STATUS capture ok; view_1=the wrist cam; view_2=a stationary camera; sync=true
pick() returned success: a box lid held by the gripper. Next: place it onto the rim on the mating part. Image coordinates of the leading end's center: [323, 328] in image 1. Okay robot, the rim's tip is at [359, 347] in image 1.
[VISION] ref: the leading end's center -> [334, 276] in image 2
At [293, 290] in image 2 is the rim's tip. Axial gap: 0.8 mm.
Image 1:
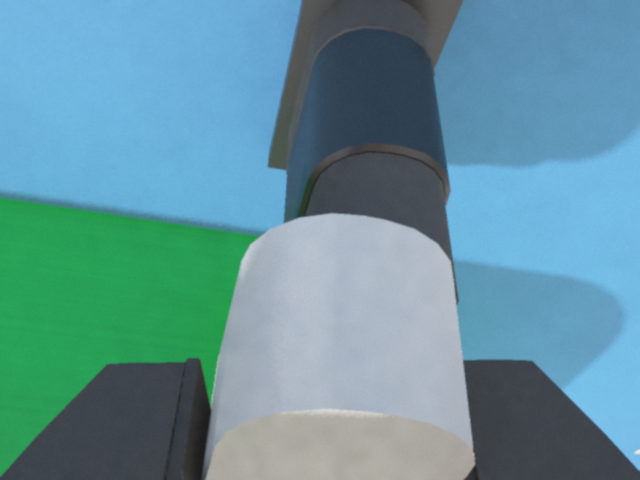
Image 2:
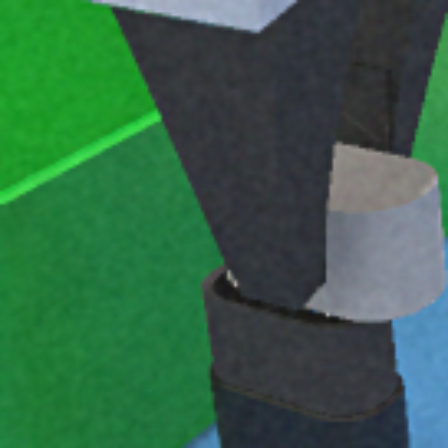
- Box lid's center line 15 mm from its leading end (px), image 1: [318, 464]
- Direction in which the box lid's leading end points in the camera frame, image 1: [0.03, -0.77, 0.64]
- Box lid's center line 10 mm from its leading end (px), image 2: [328, 220]
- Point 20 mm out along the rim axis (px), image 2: [279, 176]
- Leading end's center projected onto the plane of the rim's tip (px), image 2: [335, 281]
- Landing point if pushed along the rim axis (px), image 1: [323, 322]
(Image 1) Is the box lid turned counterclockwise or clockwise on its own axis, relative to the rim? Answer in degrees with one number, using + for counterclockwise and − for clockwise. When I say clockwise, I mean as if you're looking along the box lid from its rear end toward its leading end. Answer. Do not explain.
-1
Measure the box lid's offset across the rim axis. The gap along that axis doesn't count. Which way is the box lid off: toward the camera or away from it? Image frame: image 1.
Toward the camera, 5.5 mm.
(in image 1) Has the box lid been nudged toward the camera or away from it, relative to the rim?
Toward it
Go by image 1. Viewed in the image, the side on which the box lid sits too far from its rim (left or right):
Left
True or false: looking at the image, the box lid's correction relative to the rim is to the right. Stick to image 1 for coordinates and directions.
True
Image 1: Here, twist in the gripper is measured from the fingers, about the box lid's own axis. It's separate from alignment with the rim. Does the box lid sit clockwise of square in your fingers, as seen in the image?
Yes
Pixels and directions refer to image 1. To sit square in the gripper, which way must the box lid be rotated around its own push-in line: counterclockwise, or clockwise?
It must be rotated counterclockwise, by 14 degrees.
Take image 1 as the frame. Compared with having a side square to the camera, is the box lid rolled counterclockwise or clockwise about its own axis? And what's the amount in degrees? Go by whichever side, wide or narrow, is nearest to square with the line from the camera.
Clockwise, 12°
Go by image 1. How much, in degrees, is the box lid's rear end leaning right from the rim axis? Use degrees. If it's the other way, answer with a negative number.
-1
